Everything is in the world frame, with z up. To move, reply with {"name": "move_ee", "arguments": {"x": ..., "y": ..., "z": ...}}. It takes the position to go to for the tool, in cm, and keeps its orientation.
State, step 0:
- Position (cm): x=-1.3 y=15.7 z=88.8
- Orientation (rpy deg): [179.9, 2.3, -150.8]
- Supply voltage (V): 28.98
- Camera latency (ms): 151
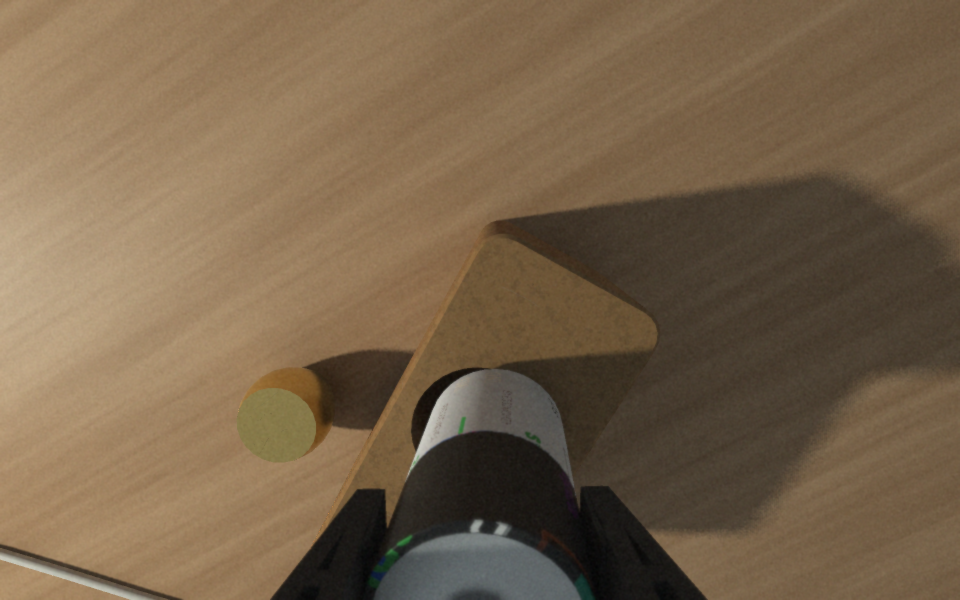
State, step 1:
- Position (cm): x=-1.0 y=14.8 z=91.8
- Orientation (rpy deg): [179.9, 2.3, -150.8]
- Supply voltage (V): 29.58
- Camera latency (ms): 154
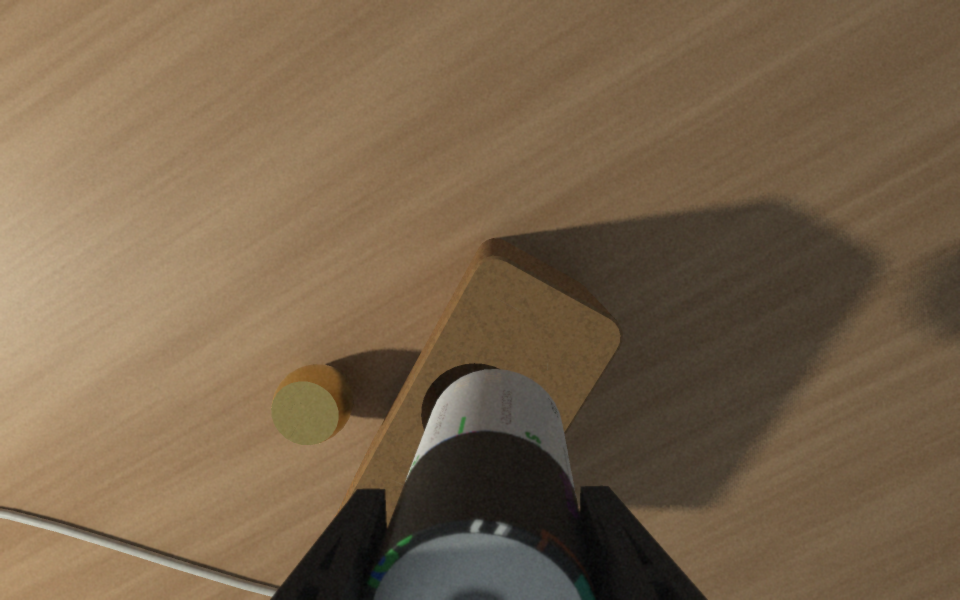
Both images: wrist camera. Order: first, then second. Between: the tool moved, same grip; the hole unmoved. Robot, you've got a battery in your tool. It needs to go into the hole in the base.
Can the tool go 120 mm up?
{"name": "move_ee", "arguments": {"x": -1.0, "y": 14.8, "z": 103.8}}
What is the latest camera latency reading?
154 ms
